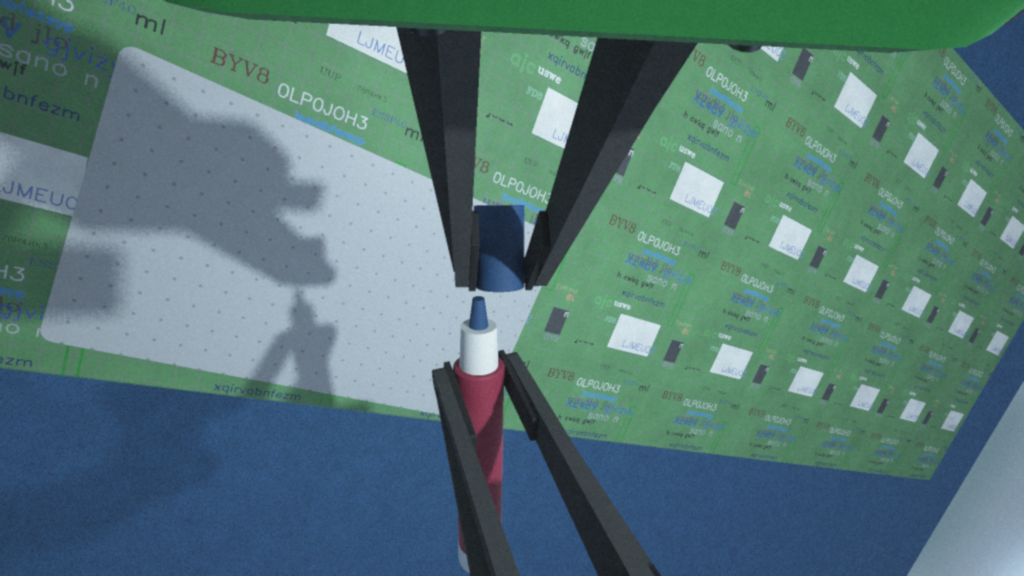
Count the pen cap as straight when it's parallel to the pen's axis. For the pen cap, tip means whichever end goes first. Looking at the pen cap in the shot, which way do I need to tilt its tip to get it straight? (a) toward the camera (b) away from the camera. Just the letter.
b
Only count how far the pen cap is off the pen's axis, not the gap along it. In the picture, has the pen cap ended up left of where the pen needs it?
No
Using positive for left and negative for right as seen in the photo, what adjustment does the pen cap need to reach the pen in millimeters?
+7.5 mm
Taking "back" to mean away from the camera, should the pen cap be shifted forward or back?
forward
